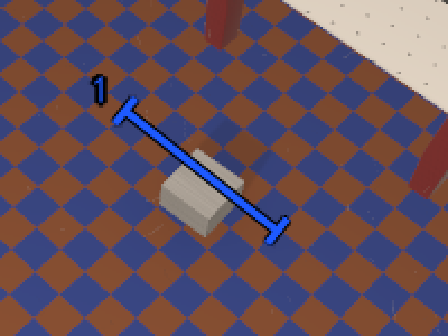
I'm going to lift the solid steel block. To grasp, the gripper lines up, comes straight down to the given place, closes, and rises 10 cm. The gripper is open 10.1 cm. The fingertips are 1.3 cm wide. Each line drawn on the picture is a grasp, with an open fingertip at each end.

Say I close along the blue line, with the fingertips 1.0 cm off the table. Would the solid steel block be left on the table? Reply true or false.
false
